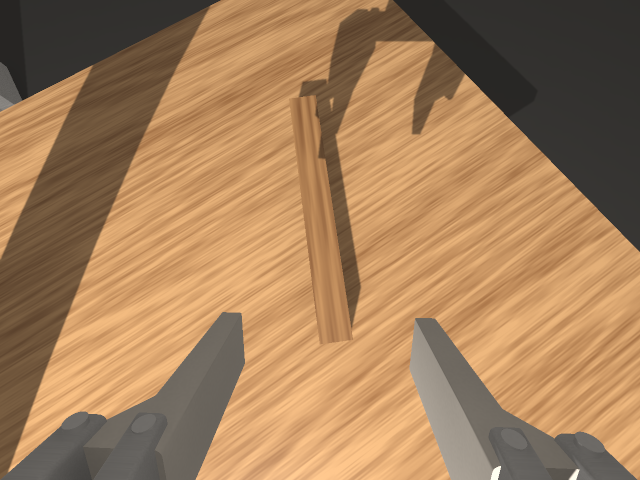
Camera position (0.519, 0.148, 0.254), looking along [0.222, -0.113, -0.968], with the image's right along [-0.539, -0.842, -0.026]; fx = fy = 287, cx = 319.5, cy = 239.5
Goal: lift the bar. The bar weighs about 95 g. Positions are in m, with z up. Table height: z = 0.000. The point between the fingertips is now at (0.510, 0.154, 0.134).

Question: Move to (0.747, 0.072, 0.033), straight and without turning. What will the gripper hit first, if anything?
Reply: Nothing
